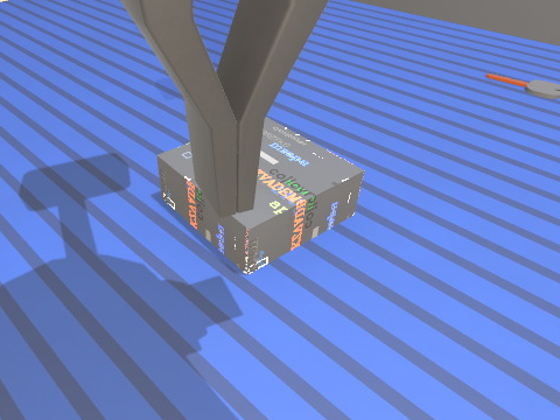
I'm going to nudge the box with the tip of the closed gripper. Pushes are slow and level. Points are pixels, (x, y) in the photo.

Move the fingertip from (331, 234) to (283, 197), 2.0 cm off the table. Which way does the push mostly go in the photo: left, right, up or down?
left

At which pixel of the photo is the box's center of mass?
(255, 185)

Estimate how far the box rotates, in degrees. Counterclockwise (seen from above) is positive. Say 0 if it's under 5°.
0
